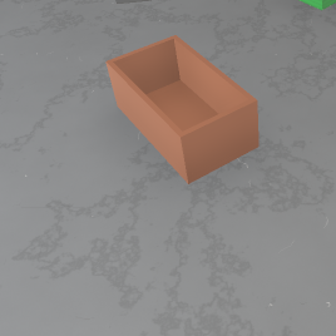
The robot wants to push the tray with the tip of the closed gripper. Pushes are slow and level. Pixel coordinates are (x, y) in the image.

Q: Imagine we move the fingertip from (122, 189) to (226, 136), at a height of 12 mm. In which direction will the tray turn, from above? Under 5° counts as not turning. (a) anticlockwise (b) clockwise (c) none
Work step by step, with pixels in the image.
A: In the image, it goes mostly right.
The center of mass is at (182, 108). Projected to the push's height, it's at (183, 113).
The push's line passes below the center of mass.
Pushing right, below the center of mass, turns it counterclockwise.
Answer: a
